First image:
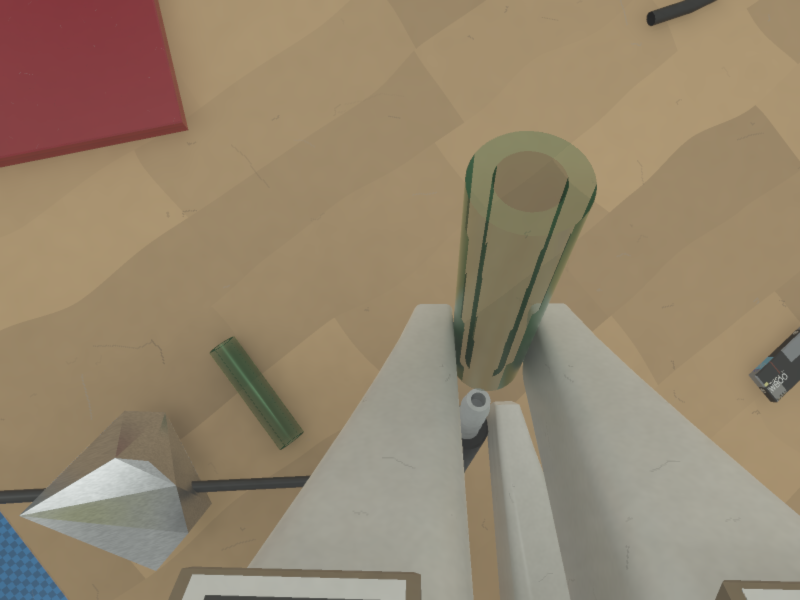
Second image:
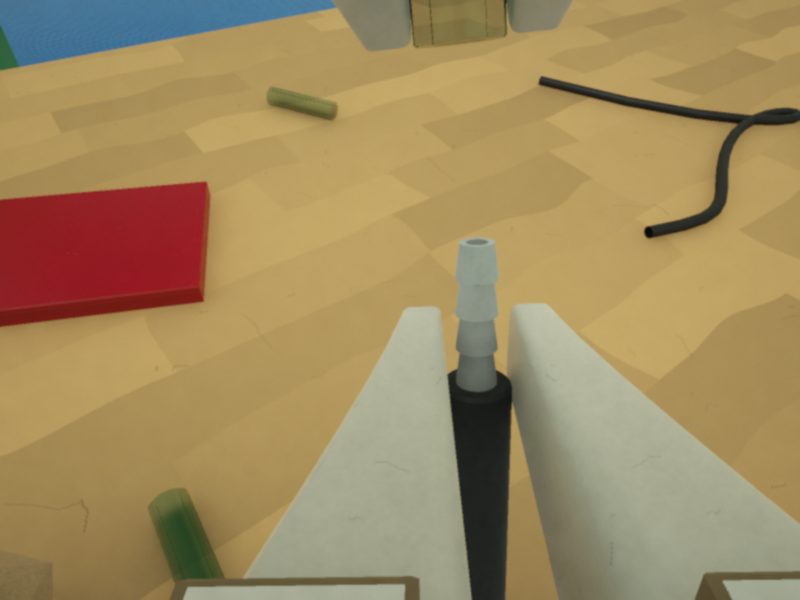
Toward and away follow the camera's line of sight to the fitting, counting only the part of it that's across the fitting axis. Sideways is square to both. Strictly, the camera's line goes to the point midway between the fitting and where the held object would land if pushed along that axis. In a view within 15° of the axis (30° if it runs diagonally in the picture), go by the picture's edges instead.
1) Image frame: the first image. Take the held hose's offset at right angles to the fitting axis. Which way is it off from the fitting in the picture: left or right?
Left

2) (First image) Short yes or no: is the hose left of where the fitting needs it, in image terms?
Yes

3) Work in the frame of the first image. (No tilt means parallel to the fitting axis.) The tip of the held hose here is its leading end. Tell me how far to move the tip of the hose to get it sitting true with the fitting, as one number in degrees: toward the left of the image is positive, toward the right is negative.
3°

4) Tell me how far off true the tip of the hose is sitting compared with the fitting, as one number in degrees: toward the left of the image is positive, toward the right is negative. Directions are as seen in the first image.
-3°

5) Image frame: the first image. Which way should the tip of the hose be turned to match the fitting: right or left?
Left

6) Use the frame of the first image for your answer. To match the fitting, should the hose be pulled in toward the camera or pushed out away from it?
Pushed out

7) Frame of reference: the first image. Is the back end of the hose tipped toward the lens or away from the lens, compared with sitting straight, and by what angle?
Toward the lens, 3°
